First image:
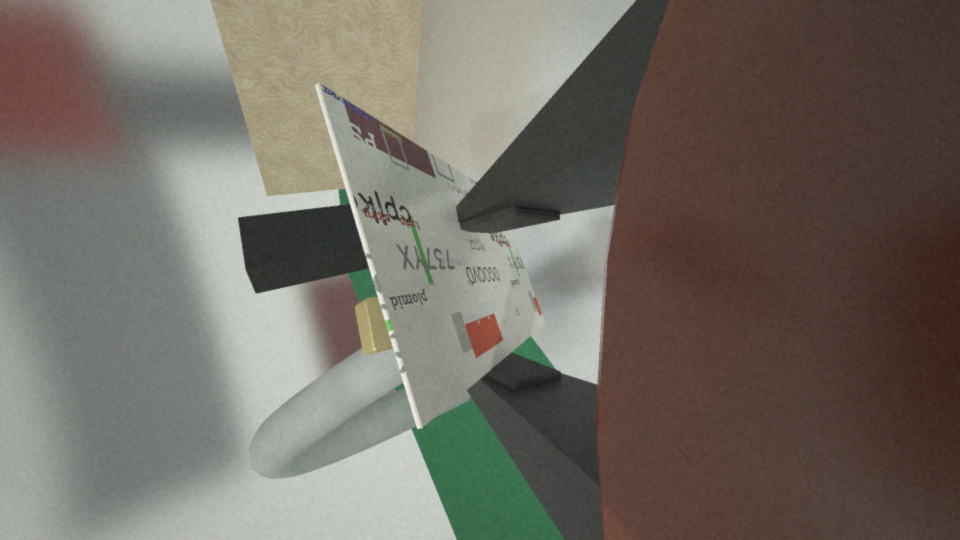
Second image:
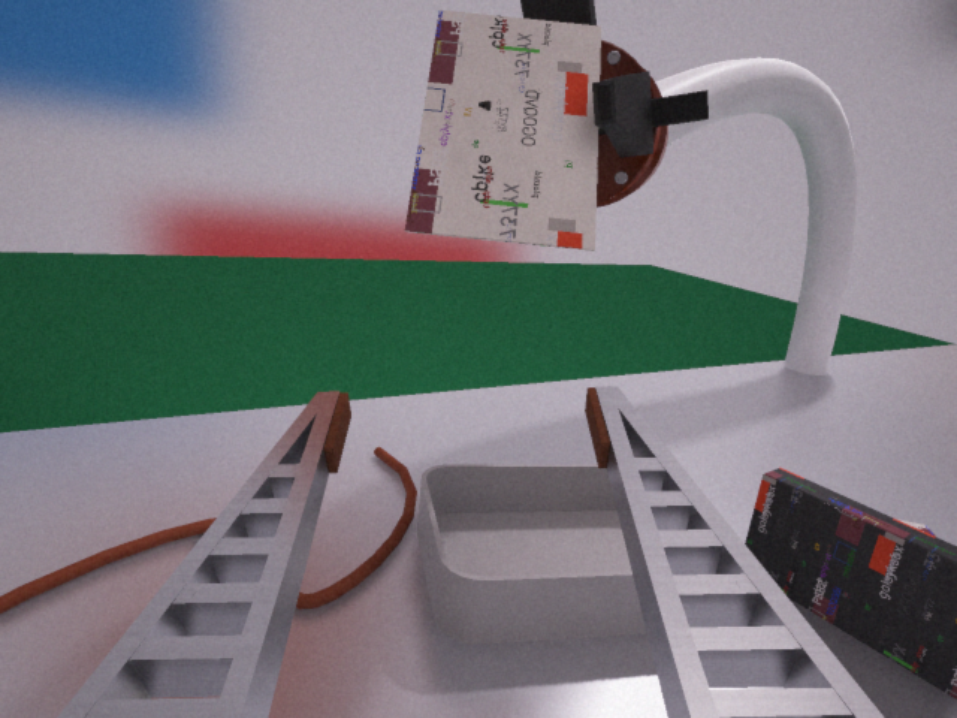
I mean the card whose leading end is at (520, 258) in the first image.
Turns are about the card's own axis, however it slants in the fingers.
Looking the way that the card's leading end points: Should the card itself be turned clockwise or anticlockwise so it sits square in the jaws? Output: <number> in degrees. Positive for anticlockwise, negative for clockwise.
-20
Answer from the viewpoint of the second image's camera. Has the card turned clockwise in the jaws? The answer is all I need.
yes
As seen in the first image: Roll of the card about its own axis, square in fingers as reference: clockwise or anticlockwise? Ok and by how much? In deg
anticlockwise, 20°
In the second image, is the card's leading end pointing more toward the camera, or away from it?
toward
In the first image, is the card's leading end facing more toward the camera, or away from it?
away
